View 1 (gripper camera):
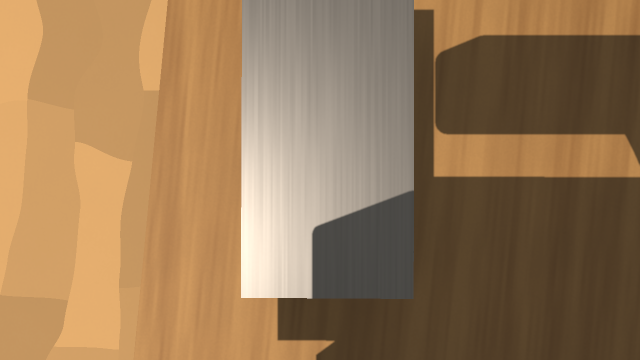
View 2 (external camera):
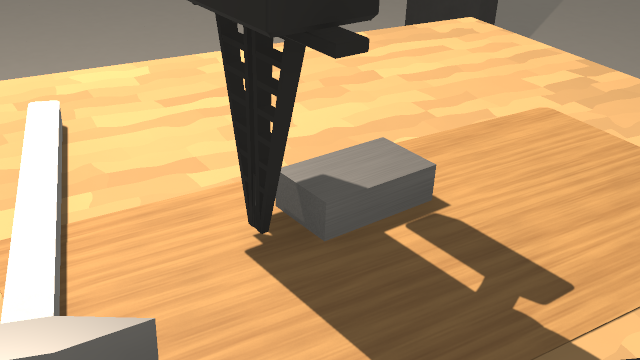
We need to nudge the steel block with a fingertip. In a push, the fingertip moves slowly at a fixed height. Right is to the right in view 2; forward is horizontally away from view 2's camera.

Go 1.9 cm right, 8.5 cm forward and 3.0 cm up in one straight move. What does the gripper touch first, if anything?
The steel block
